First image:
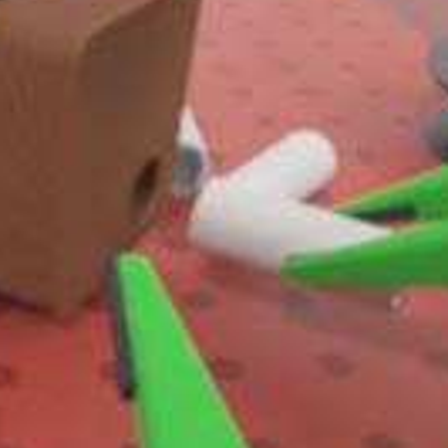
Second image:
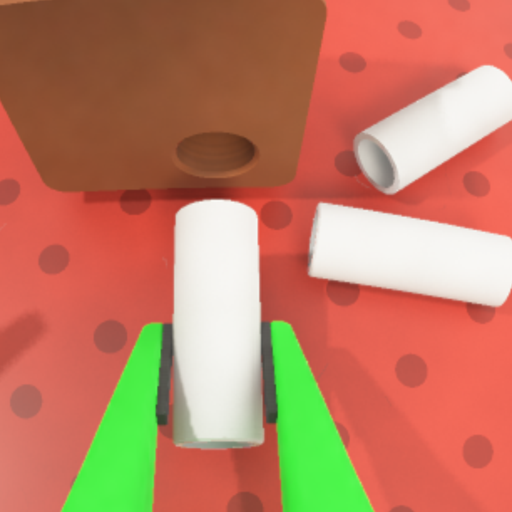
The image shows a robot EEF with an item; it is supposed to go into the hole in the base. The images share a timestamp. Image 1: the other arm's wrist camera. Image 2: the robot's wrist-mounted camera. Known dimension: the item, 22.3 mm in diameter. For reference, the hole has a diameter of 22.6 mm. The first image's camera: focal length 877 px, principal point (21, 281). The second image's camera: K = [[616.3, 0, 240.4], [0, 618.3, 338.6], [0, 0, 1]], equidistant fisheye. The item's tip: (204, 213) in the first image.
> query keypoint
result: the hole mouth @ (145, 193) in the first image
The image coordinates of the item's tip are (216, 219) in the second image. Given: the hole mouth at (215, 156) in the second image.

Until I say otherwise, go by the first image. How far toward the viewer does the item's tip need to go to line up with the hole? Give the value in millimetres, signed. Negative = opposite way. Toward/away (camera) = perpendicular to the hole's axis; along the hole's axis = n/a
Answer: 0.1
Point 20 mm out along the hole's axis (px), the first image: (203, 213)
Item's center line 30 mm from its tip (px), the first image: (299, 244)
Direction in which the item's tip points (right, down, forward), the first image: [-0.85, -0.33, 0.42]
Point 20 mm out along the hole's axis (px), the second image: (215, 218)
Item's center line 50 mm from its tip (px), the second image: (217, 402)
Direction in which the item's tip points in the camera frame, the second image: [-0.02, -0.97, 0.26]
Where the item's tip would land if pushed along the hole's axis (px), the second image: (216, 156)
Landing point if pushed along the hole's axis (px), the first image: (145, 193)

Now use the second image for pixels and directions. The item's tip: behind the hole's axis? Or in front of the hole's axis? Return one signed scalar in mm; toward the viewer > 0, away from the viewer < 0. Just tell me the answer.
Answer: 0.0
